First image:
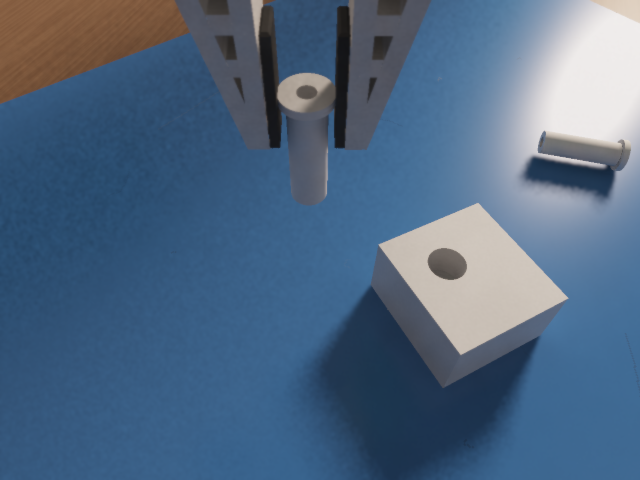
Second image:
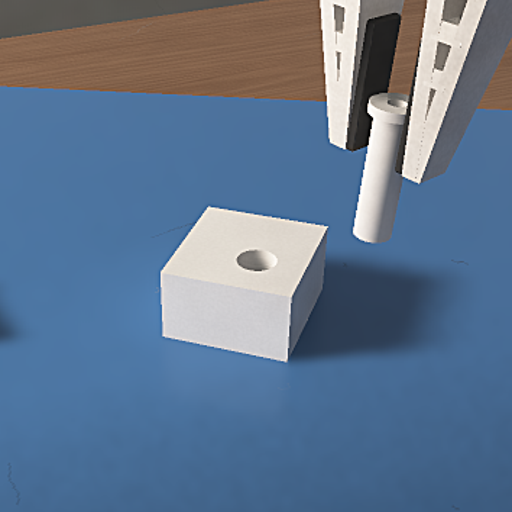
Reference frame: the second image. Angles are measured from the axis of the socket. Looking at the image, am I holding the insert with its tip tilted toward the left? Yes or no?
Yes

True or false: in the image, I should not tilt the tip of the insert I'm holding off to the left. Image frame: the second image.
True

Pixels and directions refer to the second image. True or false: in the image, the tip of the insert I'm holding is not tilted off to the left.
False

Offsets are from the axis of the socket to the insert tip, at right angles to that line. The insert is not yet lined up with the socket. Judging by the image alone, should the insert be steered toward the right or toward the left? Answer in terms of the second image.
Toward the left

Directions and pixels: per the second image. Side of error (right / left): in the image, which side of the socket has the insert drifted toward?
Right

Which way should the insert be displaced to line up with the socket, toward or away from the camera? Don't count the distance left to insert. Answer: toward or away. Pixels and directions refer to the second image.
away

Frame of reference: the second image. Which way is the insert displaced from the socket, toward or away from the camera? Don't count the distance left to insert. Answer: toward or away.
toward
